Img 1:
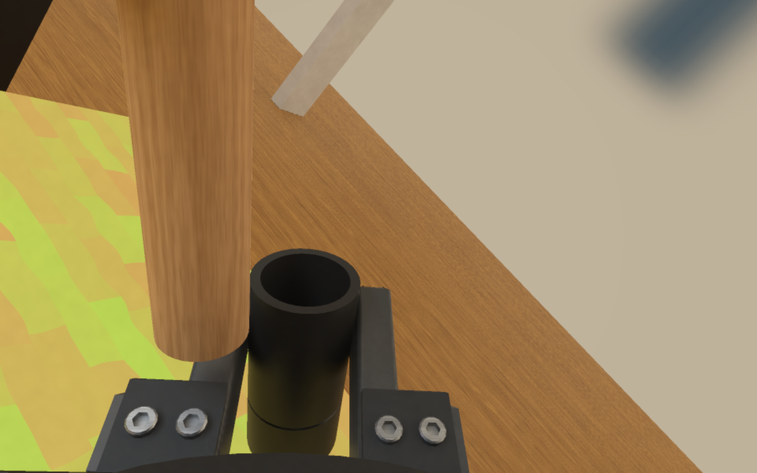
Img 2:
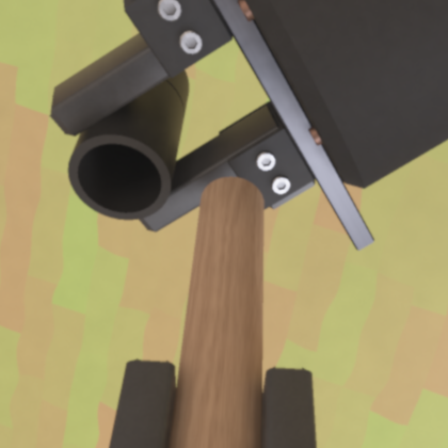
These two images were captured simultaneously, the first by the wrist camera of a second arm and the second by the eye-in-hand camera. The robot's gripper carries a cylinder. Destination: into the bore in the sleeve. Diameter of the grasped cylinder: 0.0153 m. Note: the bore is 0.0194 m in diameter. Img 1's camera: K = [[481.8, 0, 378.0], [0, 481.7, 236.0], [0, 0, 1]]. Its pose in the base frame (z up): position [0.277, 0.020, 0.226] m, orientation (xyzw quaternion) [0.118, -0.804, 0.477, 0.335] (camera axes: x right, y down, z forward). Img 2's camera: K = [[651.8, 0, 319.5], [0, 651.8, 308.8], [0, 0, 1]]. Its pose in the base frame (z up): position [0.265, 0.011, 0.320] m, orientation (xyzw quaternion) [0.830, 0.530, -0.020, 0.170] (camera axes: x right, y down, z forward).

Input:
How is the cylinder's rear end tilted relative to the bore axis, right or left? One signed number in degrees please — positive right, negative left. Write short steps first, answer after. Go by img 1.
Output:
Tip at (202, 329)
30 mm back along its center line: (195, 166)
If it were straight, that would be at (195, 166)
The difference has a component of 0.0 px right
At about 7.59 px/mm, that's 0.0 / 7.59 = 0.0 mm
Its rear end leans asin(0.0 / 30) = 0° that way
=> 0
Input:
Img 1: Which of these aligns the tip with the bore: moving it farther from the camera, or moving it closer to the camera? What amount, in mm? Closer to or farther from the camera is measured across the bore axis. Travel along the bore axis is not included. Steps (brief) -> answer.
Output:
Img 1: tip at (202, 329), bore at (306, 278)
Img 2: tip at (232, 203), bore at (120, 179)
Let g be the gap along the axis, d the offset away from img 1's camera, and s the offset to the right in img 1
s ≈ -18.9 mm
In img 1 it looks -10.0 mm out along the axis: 0.81 g + 0.58 d + 0.06 s = -10.0
In img 2 it looks 26.2 mm across the axis (right is positive): -0.54 d - 0.84 s = 26.2
Solving: g = 2.7 mm, d = -19.1 mm
=> 19.1 mm farther
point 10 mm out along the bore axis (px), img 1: (309, 238)
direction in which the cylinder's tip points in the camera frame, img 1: [-0.15, 0.85, 0.50]
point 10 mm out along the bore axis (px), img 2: (112, 204)
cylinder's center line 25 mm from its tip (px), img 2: (227, 271)
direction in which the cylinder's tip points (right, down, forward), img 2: [-0.06, -0.70, 0.71]
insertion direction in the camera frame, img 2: [-0.06, -0.70, 0.71]
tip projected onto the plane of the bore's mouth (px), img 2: (232, 196)
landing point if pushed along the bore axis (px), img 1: (203, 341)
